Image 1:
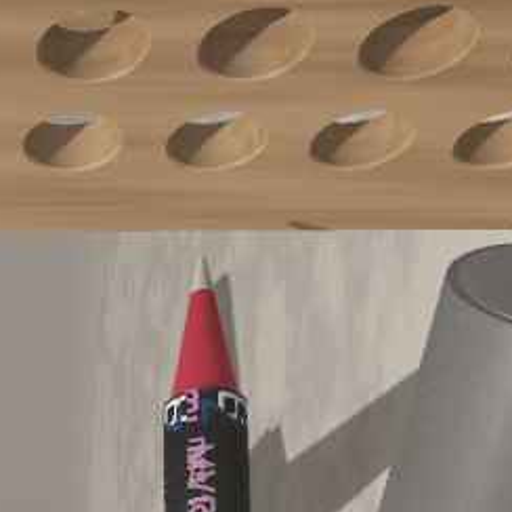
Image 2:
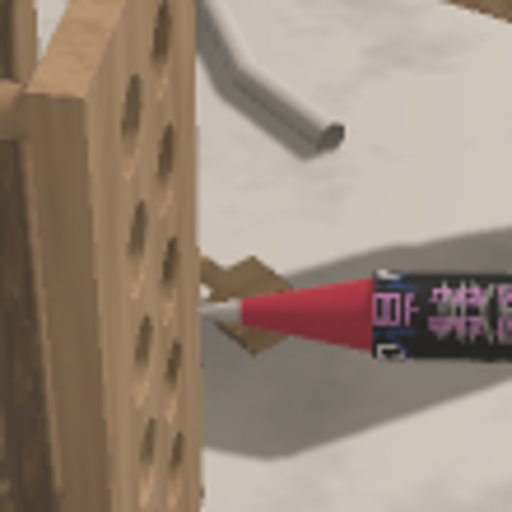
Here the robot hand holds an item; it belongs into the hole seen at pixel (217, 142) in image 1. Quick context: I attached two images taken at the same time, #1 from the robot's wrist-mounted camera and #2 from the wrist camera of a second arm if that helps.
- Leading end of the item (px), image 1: [201, 259]
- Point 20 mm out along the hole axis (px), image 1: [223, 330]
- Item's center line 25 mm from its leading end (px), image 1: [206, 477]
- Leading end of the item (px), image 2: [197, 311]
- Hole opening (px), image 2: [138, 249]
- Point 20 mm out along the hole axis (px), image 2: [333, 268]
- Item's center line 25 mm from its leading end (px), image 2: [455, 317]
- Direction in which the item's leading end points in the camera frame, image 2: [-0.99, -0.03, 0.11]
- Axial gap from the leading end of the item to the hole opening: 8 mm
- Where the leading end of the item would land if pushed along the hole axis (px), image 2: [119, 303]
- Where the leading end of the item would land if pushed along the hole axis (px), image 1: [199, 191]
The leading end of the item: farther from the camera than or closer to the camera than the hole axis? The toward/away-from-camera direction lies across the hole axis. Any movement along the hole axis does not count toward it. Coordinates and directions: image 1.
Farther
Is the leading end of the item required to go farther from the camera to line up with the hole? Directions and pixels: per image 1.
No
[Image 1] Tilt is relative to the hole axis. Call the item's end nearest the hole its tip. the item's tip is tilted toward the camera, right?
no
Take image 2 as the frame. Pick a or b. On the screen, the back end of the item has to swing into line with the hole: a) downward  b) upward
a
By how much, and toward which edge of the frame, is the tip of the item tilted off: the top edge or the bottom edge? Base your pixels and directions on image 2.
4.4° toward the bottom edge
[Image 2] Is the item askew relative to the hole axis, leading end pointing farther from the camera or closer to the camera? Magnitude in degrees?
Closer, 2.9°
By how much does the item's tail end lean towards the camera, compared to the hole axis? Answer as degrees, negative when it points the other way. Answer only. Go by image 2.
-2.9
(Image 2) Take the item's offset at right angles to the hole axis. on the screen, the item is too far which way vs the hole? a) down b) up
a
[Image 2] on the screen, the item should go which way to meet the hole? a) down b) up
b
